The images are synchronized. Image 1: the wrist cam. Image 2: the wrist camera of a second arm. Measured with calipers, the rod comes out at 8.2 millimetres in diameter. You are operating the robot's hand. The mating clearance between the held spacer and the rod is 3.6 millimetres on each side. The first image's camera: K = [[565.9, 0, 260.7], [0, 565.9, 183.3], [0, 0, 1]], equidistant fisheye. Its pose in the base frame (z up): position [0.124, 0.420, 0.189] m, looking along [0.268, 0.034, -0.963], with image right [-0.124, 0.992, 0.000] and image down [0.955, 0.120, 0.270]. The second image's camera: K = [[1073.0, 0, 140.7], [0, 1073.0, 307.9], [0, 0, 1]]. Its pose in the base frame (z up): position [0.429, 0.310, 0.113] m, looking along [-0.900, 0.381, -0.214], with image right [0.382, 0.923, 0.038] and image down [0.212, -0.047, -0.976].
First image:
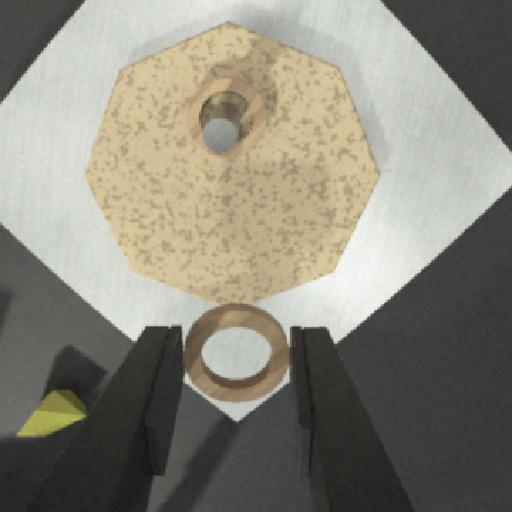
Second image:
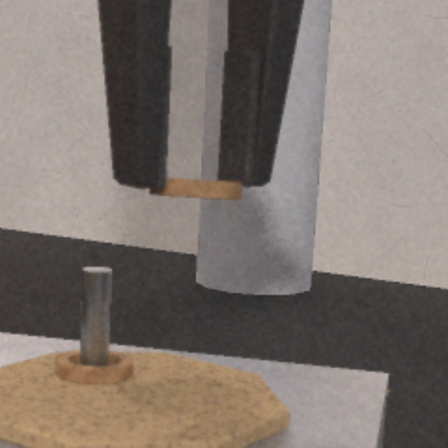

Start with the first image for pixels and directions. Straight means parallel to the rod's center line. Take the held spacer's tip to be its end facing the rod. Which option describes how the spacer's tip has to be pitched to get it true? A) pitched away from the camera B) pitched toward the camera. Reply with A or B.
B
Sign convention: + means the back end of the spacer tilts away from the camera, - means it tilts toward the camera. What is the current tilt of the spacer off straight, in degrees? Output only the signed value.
-5
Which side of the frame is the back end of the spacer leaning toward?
Right
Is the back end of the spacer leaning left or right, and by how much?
Right, 3°
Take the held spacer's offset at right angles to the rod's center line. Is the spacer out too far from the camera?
Yes
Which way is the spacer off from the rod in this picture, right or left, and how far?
Right, 11.2 mm
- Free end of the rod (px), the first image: [219, 135]
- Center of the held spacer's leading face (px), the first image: [236, 349]
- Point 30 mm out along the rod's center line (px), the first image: [208, 166]
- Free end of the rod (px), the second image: [97, 269]
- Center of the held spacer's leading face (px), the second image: [195, 197]
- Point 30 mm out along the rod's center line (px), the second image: [100, 162]
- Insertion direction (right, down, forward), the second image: [-0.04, 0.98, 0.21]
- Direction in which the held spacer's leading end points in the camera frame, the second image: [-0.06, 0.99, 0.12]
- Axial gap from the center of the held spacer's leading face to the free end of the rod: 25.1 mm
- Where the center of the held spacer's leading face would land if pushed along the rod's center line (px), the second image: [190, 297]
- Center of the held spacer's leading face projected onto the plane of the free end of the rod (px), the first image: [240, 297]
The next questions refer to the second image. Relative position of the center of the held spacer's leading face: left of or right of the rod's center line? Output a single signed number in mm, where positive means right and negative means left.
24.9
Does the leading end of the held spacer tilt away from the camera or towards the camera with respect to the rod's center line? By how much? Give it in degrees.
6° towards
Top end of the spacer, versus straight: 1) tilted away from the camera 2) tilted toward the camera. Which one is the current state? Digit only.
1
